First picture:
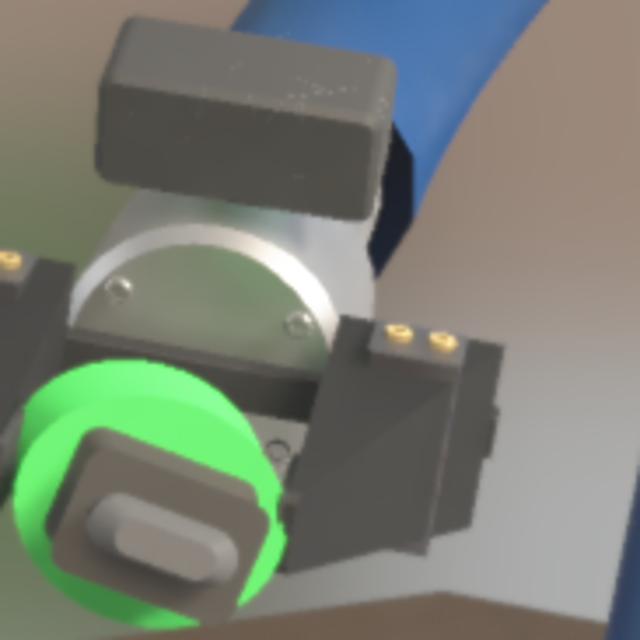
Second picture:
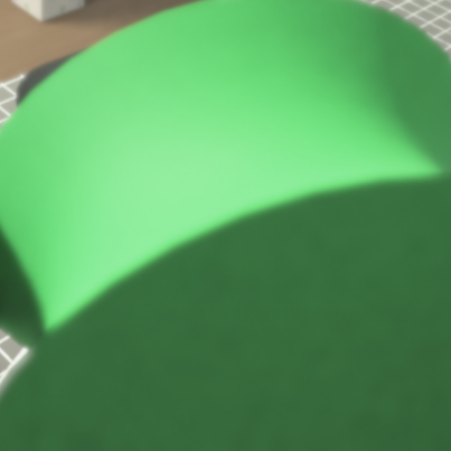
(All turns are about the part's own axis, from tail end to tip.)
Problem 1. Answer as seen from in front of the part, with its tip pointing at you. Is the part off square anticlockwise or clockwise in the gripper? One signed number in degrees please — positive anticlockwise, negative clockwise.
-14
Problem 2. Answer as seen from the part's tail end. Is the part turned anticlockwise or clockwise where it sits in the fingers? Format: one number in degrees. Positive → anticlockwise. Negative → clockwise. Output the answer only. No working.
14
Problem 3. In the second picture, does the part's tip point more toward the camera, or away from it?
away
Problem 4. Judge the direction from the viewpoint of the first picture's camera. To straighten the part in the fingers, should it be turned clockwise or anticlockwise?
anticlockwise
